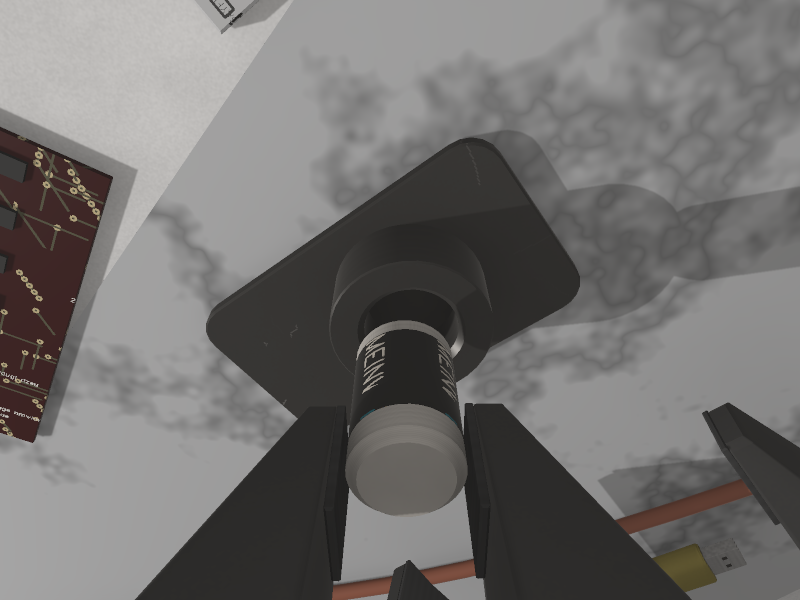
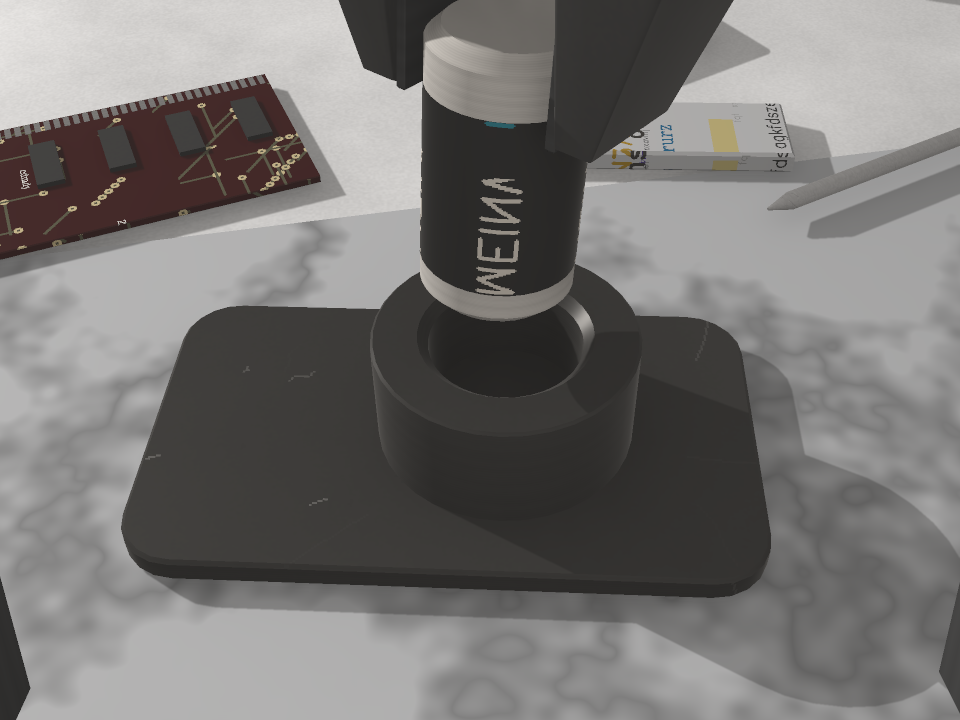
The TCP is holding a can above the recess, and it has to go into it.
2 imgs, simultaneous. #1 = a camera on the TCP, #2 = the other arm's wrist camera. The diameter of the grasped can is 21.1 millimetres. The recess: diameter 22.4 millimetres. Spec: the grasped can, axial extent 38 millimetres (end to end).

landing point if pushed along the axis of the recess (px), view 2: (495, 328)
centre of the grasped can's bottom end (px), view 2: (495, 283)
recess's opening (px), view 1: (411, 333)
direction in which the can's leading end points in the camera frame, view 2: [-0.05, 0.76, 0.64]
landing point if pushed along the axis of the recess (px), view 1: (404, 333)
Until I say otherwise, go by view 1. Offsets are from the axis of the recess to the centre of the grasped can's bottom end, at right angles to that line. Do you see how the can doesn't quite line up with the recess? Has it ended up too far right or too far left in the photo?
It's ended up too far left.
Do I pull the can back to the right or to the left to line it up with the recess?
right
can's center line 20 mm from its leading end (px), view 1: (405, 413)
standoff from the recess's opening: 0.9 cm
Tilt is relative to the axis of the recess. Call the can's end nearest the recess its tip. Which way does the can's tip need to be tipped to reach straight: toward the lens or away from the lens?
Toward the lens, by 5.2°.
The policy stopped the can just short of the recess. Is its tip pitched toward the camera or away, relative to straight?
Its tip is pitched away from the camera.
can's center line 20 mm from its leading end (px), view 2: (504, 156)
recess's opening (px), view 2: (505, 333)
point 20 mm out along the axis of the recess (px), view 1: (413, 390)
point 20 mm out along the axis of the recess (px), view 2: (506, 221)
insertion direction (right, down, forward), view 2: [0.01, 0.72, 0.70]
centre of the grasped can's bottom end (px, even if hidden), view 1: (404, 356)
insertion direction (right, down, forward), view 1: [-0.01, -0.55, 0.83]
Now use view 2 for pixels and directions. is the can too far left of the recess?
yes
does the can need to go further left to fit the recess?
no
